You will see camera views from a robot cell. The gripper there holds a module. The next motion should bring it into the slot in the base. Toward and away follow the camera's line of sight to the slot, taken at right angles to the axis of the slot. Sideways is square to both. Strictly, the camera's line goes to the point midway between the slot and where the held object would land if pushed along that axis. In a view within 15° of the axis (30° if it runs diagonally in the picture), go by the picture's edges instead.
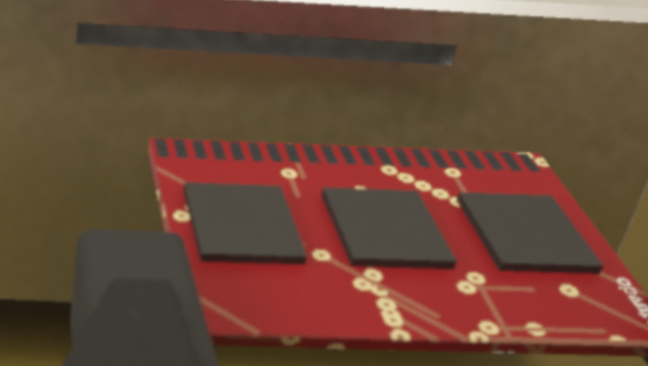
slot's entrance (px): [267, 44]
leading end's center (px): [344, 150]
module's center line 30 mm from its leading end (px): [435, 337]
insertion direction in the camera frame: [-0.03, -0.54, 0.84]
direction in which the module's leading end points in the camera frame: [-0.04, -0.57, 0.82]
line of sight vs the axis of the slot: 27°
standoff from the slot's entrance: 12.4 mm
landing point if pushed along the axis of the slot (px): [318, 99]
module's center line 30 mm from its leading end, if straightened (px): [435, 325]

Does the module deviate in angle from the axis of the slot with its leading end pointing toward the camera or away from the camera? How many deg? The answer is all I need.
toward, 3°

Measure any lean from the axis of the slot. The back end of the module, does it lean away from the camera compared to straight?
Yes

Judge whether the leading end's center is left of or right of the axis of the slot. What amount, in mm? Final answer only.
right, 2.4 mm

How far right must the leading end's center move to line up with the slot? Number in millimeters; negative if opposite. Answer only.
-2.4

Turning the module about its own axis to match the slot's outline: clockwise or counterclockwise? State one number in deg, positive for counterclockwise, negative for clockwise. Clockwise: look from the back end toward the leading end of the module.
0

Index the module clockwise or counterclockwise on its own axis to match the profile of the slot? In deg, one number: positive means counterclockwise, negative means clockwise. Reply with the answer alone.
0

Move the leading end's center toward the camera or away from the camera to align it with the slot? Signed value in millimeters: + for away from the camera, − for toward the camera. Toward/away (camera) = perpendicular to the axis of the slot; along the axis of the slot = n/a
-9.6

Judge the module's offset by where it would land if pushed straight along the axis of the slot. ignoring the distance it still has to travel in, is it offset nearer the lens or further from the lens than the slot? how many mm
further from the lens, 9.6 mm
